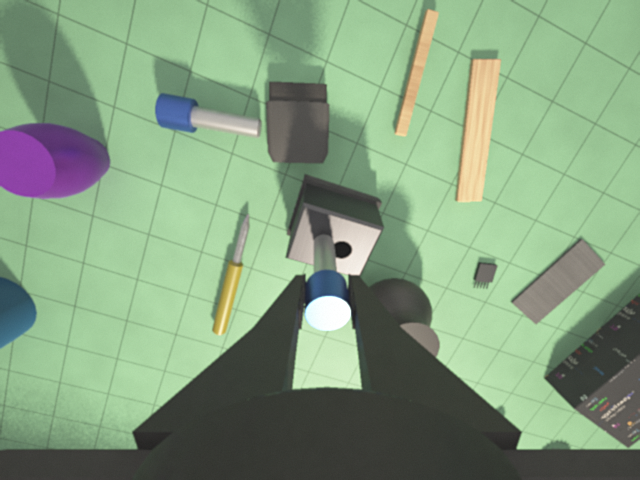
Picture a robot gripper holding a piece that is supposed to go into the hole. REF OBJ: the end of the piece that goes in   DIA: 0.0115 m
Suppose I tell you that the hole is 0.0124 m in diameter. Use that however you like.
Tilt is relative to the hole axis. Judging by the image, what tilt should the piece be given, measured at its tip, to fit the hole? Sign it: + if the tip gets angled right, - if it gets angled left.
3°

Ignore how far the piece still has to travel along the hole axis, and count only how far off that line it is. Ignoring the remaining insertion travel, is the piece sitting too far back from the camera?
No.

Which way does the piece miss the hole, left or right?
left
